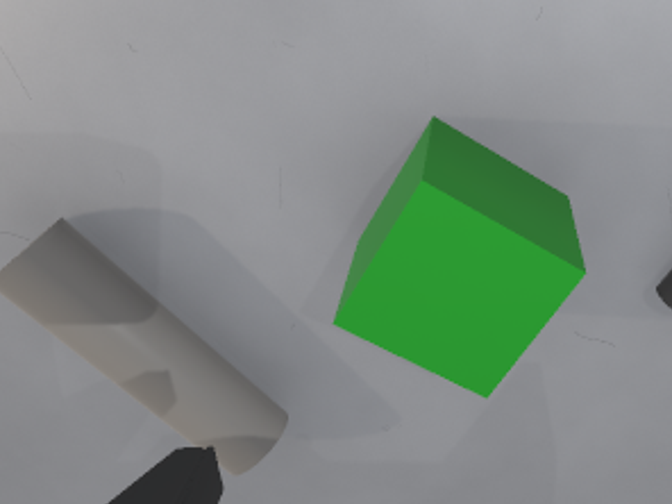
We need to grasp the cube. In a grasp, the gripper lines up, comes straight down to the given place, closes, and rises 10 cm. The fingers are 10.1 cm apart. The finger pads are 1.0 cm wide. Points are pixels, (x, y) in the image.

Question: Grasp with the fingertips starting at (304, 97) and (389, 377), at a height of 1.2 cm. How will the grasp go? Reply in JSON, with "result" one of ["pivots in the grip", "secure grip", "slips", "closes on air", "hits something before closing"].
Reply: {"result": "slips"}
